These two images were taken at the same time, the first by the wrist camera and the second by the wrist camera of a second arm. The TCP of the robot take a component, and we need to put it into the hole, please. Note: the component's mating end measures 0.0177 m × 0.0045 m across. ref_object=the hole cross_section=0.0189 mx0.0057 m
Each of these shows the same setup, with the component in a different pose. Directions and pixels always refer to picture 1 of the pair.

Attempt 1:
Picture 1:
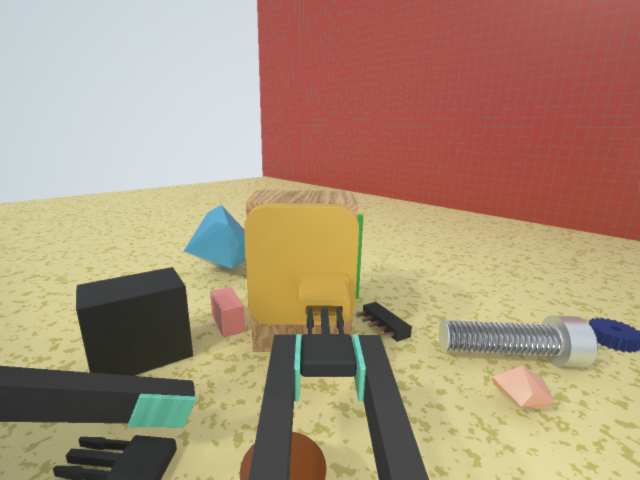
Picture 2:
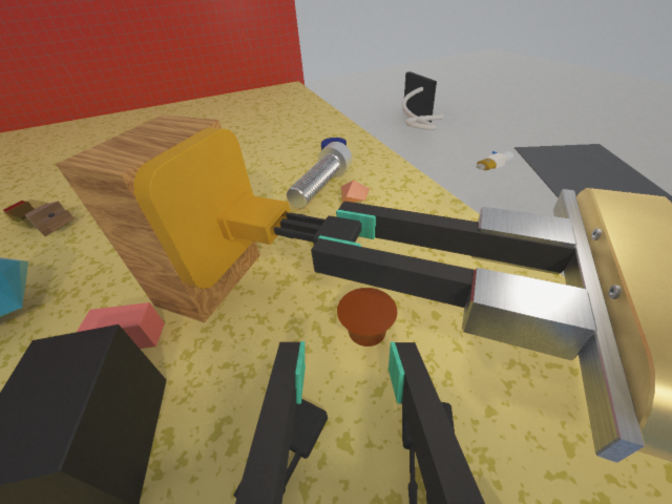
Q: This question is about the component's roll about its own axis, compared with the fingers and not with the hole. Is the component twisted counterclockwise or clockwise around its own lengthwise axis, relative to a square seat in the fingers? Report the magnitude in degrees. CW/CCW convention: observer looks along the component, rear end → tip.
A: 0.0°
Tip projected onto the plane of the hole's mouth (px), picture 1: x=324, y=310

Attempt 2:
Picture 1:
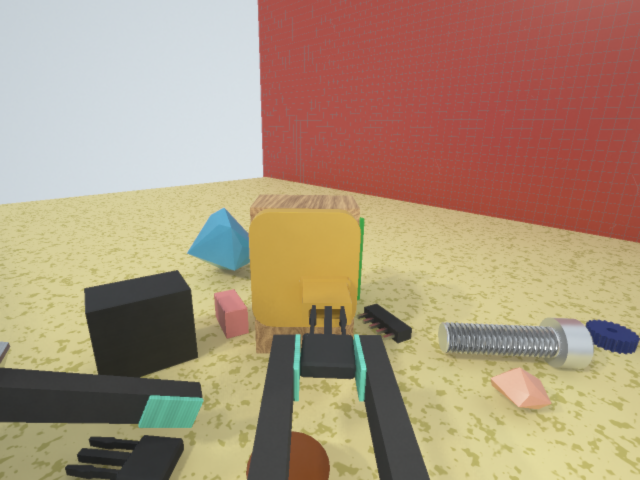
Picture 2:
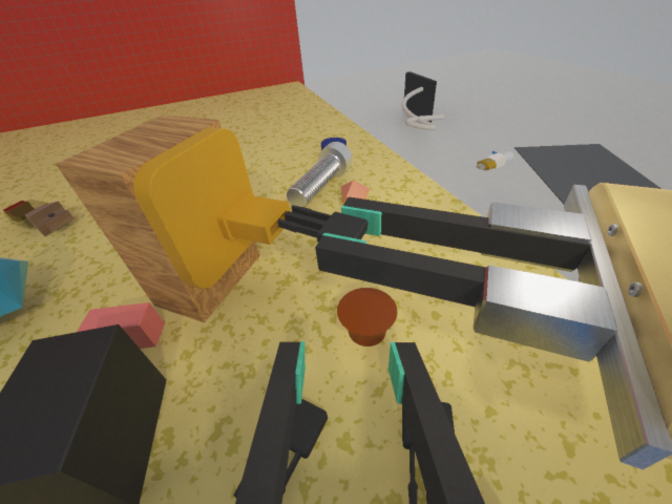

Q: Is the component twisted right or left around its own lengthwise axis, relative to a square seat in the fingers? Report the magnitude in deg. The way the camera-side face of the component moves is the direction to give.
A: 0.1° left
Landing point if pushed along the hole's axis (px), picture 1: x=327, y=304

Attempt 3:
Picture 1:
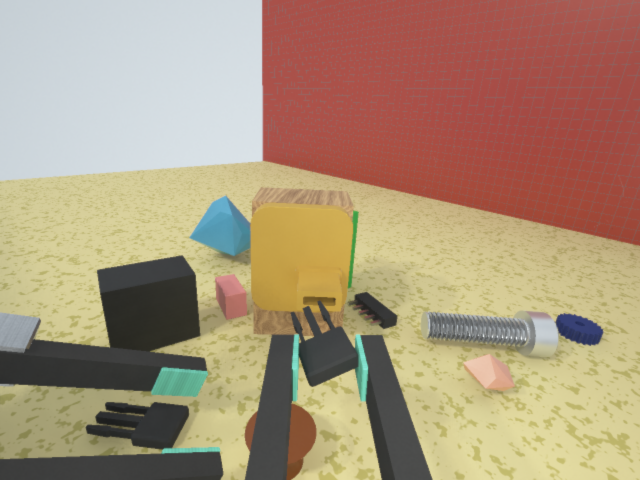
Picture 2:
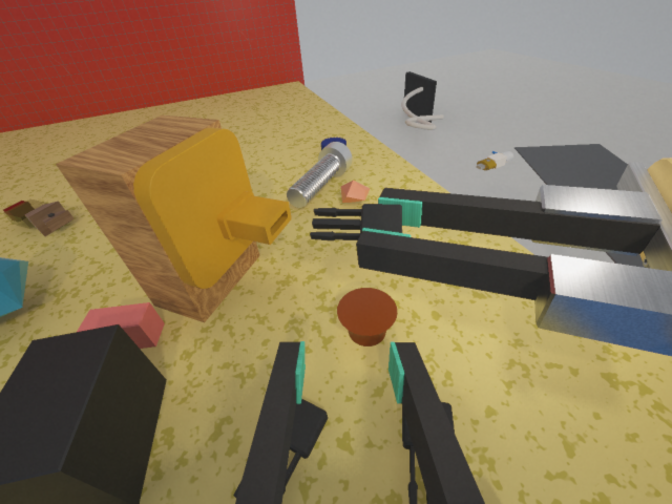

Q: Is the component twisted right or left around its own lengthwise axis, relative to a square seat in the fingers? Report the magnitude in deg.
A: 17.3° left
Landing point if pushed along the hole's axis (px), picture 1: x=307, y=285
